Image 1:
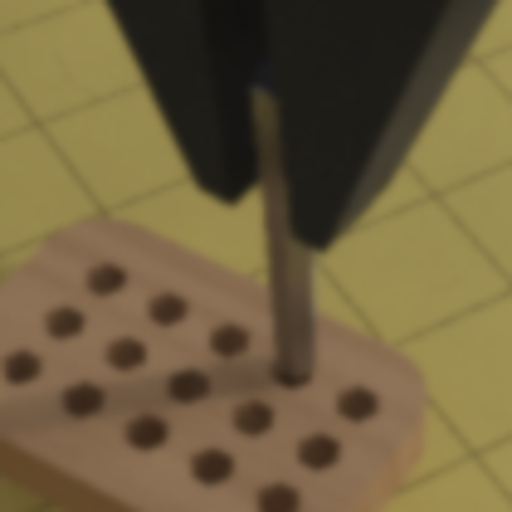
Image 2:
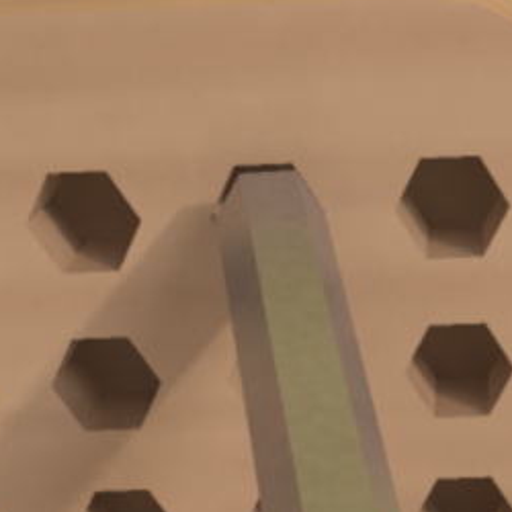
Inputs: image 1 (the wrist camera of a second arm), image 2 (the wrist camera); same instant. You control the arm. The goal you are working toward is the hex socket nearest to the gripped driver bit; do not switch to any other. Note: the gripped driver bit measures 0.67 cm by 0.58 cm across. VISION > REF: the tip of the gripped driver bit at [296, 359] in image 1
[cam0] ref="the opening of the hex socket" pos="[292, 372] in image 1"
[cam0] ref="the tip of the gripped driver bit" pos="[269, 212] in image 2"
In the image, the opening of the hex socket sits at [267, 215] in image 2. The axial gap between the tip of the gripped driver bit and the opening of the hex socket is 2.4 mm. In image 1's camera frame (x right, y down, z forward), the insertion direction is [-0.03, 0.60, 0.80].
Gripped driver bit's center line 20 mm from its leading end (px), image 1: [293, 306]
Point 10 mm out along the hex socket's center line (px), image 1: [290, 327]
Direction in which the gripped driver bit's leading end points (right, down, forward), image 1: [-0.04, 0.31, 0.95]
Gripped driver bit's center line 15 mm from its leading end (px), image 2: [296, 344]
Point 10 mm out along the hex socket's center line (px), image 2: [249, 256]
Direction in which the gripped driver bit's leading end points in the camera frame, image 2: [-0.18, -0.67, 0.72]
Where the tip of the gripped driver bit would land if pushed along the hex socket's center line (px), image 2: [273, 203]
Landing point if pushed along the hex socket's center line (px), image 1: [297, 370]
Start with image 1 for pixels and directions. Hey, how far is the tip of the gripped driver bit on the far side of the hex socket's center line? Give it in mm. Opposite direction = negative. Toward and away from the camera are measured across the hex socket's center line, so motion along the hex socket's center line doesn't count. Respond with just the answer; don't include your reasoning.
0.3
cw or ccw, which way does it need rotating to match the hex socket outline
ccw
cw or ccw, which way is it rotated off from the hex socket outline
cw
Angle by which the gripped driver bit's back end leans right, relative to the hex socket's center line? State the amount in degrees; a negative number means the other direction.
-1
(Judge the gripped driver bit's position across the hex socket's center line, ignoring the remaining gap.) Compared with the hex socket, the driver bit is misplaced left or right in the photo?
Right
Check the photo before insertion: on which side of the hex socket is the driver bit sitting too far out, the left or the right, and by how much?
The right, 0.8 mm
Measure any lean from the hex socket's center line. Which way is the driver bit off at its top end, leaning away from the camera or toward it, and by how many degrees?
Toward the camera, 19°
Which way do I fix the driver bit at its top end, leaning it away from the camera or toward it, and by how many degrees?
Away from the camera, 19°
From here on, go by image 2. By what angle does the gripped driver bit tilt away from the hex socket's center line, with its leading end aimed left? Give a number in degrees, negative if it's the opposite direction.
11
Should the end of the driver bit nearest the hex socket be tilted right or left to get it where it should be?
right
